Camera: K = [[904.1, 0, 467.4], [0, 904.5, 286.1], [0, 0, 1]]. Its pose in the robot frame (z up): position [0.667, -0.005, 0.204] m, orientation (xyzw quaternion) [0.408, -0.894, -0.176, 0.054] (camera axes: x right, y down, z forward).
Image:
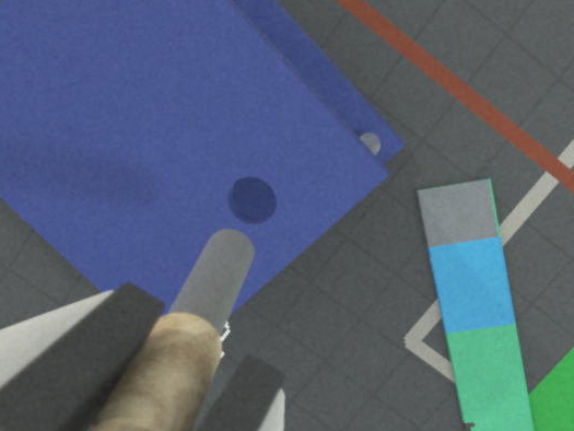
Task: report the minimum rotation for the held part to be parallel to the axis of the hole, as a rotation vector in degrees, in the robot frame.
[-2, 6, 0]
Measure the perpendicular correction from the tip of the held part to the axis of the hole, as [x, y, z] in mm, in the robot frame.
[3.4, -0.1, 0.0]
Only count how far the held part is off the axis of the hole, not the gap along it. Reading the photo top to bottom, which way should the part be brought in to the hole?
Toward the top
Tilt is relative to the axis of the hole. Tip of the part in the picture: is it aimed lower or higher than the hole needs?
higher
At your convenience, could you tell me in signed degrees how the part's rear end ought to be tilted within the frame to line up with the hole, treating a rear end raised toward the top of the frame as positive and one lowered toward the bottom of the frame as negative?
+3°
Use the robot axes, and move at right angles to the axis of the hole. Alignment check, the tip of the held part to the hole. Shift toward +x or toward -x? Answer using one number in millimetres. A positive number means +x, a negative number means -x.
3
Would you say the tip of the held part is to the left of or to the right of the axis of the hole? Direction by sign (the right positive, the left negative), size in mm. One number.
2
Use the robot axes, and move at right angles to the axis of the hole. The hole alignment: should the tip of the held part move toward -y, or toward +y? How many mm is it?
0 mm
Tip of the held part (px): (230, 250)
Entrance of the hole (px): (252, 200)
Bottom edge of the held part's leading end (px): (232, 272)
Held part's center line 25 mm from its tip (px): (200, 312)
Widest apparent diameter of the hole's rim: 51 px
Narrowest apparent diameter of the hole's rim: 46 px
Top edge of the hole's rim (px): (249, 176)
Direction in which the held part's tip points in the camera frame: [-0.05, -0.41, 0.91]
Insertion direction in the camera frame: [0.05, -0.36, 0.93]
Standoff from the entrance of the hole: 23 mm
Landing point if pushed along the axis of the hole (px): (264, 213)
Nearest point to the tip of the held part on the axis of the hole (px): (216, 236)
